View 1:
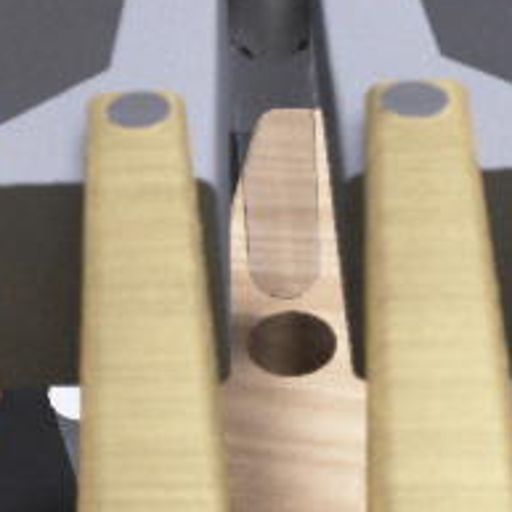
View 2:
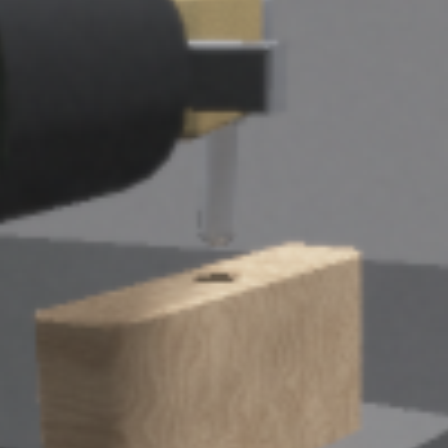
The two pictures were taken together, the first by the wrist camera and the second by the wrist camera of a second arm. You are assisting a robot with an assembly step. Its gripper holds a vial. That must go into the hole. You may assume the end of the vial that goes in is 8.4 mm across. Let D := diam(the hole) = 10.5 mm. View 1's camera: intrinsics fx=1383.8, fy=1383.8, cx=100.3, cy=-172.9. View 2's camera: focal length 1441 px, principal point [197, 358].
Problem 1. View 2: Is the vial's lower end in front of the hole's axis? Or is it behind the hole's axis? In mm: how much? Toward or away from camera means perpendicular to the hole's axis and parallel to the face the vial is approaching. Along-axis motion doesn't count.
behind, 0.7 mm
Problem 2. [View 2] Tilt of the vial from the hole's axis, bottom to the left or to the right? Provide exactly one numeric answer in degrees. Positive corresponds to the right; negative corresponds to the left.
-2
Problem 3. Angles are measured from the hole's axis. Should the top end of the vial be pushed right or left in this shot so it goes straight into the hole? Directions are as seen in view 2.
Left.
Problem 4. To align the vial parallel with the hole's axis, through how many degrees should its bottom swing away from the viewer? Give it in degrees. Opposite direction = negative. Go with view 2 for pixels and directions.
-1
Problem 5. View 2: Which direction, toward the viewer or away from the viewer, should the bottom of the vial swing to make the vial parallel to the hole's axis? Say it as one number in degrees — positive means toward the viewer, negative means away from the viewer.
+1
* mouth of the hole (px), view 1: [291, 343]
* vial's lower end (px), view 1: [286, 289]
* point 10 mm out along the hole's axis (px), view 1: [283, 274]
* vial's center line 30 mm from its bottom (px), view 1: [272, 64]
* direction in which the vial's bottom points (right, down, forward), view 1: [0.10, 0.92, 0.38]
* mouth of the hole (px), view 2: [216, 278]
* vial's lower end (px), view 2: [216, 246]
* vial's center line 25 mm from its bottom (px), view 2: [218, 131]
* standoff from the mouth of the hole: 7.1 mm
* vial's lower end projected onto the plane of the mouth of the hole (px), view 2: [217, 277]
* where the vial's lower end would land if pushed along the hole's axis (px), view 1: [291, 338]
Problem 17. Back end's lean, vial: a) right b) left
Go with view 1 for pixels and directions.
a
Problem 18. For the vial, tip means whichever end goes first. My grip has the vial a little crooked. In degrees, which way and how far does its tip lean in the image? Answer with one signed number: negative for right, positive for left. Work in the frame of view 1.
2°
